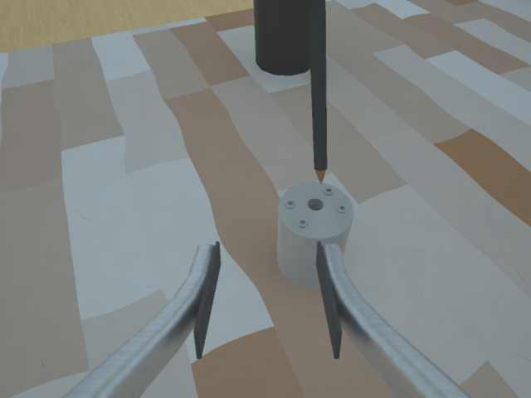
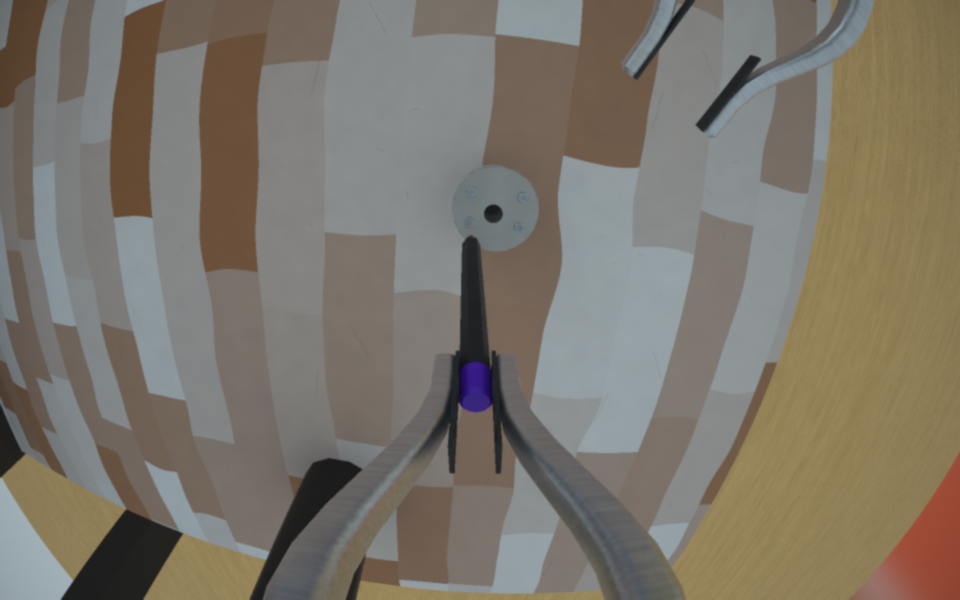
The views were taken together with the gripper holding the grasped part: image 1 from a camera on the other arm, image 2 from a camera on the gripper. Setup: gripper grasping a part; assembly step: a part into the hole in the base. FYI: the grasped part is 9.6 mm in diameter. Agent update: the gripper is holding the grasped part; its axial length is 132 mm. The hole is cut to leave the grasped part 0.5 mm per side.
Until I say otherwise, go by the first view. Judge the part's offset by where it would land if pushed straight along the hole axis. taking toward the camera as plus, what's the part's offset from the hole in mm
-17 mm

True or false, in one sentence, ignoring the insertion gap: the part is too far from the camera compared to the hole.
True, it is too far from the camera.

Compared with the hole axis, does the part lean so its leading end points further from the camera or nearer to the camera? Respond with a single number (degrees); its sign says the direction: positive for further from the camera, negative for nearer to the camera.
-6

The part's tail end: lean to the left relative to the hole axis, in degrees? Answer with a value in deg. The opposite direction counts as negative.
7
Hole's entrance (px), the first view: x=315, y=204
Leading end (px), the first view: x=321, y=184
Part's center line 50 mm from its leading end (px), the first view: x=319, y=117
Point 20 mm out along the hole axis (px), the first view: x=318, y=182
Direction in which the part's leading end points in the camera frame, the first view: [0.11, 0.76, 0.64]
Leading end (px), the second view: x=470, y=235
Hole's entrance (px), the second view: x=493, y=213
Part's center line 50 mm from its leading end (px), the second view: x=472, y=273
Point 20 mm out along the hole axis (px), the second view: x=494, y=219
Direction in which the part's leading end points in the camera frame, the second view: [-0.02, -0.49, 0.87]
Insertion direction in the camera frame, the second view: [0.00, -0.34, 0.94]
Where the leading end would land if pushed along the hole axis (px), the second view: x=470, y=234
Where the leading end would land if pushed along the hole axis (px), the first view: x=320, y=186
